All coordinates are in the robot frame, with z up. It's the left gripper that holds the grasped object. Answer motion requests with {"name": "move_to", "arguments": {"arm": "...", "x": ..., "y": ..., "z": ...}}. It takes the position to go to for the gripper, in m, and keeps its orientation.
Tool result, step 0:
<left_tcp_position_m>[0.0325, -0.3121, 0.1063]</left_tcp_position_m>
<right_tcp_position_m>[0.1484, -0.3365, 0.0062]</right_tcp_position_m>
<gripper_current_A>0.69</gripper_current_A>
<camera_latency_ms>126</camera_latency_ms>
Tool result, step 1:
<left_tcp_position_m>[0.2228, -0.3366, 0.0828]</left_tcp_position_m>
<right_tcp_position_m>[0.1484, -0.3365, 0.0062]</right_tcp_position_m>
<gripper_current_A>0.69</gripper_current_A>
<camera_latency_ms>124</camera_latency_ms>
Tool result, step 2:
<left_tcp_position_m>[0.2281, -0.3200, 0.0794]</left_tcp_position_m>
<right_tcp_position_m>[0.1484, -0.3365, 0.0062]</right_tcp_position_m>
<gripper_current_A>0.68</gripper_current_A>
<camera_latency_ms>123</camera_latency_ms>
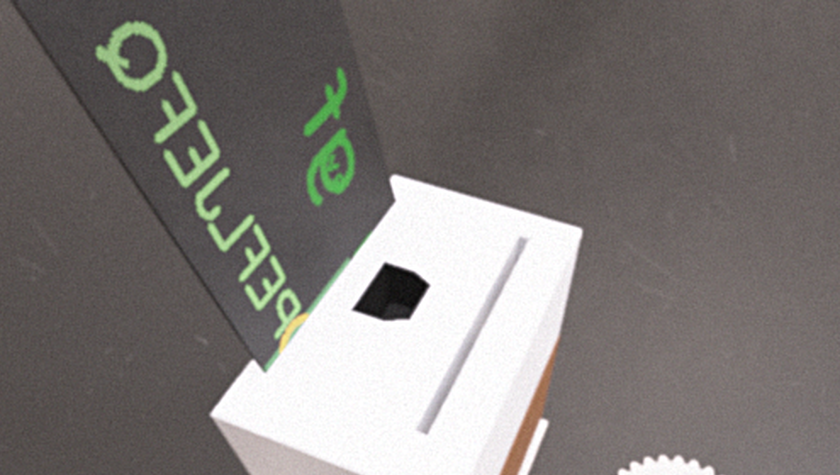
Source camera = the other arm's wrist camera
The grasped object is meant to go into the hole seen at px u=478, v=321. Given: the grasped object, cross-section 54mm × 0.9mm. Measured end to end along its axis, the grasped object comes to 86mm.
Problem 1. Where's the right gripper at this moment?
[0.1484, -0.3365, 0.0062]
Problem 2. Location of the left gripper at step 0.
[0.0325, -0.3121, 0.1063]
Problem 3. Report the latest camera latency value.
123 ms
